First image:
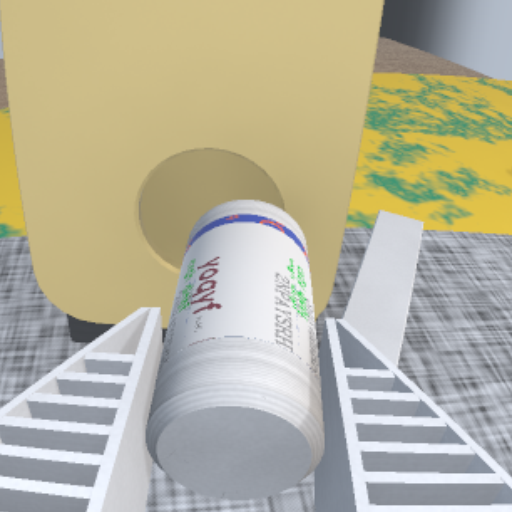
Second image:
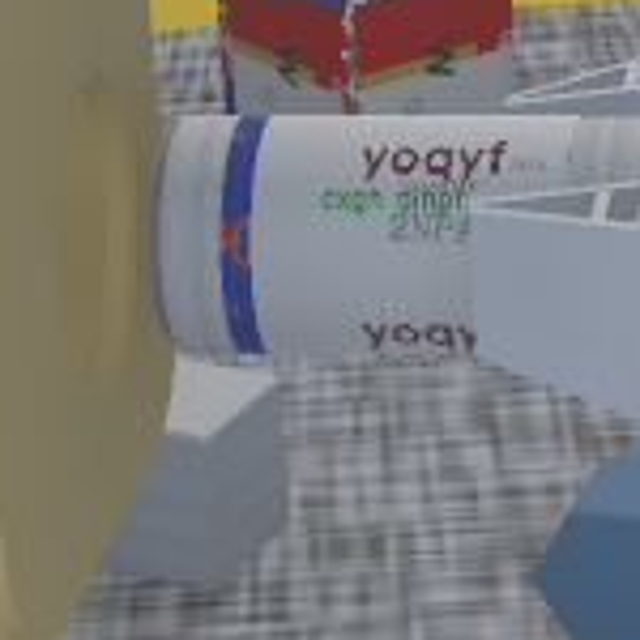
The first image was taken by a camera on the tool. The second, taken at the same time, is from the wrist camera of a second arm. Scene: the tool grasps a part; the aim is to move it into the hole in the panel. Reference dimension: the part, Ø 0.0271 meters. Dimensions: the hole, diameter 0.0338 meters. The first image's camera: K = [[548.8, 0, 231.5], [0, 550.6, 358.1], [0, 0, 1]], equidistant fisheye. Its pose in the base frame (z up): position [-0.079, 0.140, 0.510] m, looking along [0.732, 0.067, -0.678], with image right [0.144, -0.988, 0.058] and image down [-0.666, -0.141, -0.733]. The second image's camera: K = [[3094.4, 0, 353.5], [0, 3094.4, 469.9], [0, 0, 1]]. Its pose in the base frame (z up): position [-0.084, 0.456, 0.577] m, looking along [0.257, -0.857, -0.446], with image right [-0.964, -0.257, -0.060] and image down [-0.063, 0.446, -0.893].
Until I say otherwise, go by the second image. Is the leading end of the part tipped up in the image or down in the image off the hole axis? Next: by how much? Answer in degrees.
0°
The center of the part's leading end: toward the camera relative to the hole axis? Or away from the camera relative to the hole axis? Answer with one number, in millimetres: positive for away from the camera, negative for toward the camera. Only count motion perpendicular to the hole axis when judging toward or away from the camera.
10
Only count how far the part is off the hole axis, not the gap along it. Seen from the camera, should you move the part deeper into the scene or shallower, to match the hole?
Shallower
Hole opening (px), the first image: (209, 219)
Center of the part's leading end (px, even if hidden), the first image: (247, 249)
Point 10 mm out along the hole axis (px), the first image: (205, 240)
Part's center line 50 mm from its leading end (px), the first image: (236, 416)
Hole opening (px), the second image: (99, 233)
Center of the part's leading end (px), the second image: (171, 234)
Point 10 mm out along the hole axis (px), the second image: (187, 234)
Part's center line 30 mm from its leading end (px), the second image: (432, 237)
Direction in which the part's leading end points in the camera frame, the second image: [-0.98, -0.03, 0.18]
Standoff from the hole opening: 6 mm
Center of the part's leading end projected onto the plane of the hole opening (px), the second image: (121, 233)
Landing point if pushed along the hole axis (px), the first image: (247, 236)
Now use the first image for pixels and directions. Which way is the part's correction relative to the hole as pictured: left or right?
Left
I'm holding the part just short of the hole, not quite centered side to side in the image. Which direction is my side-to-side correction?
Leftward.
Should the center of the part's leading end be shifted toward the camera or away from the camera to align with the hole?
Toward
